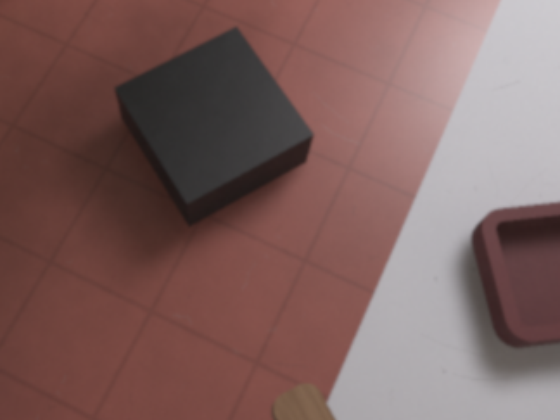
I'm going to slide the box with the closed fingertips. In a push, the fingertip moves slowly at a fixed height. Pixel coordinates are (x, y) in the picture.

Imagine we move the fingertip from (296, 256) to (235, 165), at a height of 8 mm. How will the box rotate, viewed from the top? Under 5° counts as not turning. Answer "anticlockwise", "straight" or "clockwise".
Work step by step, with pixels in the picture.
In the picture, it goes mostly up.
The center of mass is at (213, 126). Projected to the push's height, it's at (213, 133).
The push's line passes through the center of mass.
Pushing up, through the center of mass, slides it with almost no turn.
Answer: straight
